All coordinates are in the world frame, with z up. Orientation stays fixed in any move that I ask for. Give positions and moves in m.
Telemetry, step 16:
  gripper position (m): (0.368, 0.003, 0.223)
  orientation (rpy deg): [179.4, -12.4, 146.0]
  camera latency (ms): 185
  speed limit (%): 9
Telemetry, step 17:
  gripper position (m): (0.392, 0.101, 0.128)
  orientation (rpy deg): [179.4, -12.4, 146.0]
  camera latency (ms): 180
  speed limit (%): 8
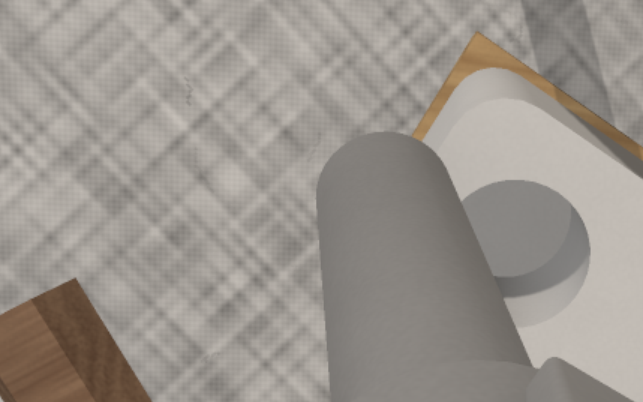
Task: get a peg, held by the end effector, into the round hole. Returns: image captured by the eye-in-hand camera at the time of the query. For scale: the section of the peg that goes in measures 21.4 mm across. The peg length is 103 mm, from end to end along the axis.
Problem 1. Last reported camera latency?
180 ms

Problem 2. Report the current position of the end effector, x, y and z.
(0.392, 0.101, 0.128)

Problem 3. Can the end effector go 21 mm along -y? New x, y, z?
(0.392, 0.080, 0.128)
